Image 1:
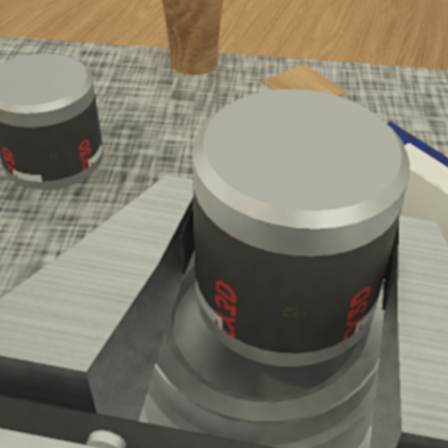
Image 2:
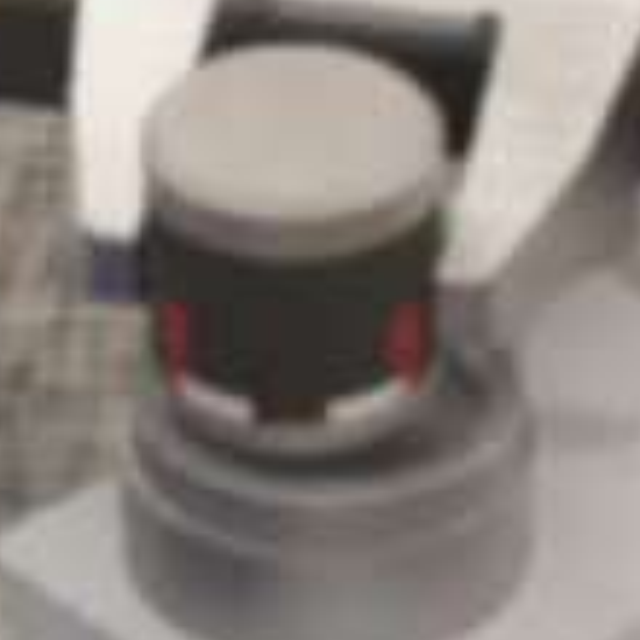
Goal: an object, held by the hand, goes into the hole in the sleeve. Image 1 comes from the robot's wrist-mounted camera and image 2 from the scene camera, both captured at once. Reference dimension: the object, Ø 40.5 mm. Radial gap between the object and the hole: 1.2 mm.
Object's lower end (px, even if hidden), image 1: (286, 291)
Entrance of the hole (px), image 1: (268, 303)
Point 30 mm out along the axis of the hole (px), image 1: (276, 209)
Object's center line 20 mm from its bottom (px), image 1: (293, 228)
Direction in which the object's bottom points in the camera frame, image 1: [-0.10, 0.79, 0.60]
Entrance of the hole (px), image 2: (326, 381)
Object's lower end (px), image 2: (297, 373)
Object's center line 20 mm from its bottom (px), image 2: (294, 256)
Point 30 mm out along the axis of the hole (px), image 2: (324, 202)
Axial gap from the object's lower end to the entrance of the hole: 2.5 mm
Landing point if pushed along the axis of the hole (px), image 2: (297, 387)
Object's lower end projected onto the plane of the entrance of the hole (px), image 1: (286, 298)

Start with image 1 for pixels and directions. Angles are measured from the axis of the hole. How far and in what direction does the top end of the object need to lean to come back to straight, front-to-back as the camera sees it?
2° toward the camera

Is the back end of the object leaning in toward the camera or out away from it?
away

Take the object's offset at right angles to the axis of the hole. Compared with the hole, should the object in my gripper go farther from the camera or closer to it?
It should go closer to the camera.

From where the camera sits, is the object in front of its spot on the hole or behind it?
behind
